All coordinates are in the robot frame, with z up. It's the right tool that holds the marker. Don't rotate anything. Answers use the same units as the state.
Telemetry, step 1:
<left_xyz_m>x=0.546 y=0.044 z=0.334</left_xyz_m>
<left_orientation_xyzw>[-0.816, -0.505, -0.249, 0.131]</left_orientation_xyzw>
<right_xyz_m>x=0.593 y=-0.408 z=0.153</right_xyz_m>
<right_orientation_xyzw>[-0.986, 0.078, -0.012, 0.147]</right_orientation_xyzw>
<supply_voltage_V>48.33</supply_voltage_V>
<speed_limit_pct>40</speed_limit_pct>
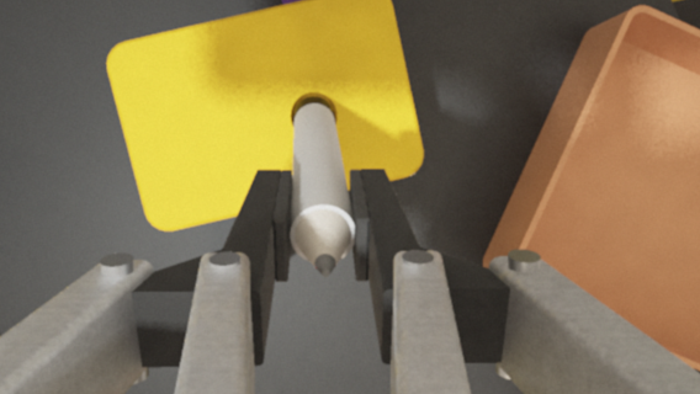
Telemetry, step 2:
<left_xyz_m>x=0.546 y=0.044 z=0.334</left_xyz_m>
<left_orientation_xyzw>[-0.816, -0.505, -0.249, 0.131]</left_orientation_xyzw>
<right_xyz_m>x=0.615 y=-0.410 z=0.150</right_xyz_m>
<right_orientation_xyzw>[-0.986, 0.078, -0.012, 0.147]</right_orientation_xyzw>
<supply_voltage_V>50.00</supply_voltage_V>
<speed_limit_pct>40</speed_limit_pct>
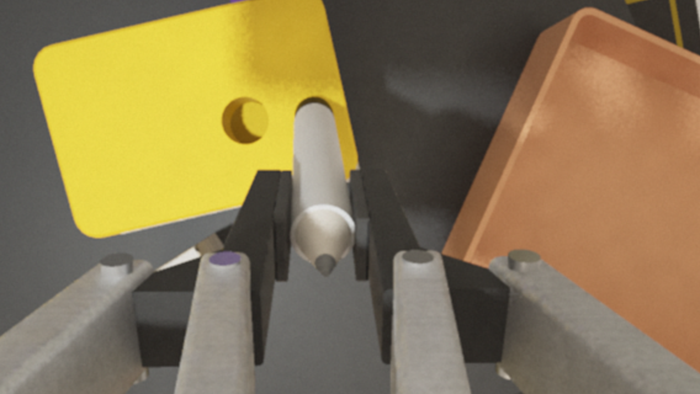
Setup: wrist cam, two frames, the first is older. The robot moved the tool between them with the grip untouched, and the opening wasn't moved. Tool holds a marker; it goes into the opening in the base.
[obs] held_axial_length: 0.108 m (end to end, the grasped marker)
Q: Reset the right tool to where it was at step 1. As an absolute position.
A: x=0.593 y=-0.408 z=0.153

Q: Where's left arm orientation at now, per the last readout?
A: [-0.816, -0.505, -0.249, 0.131]
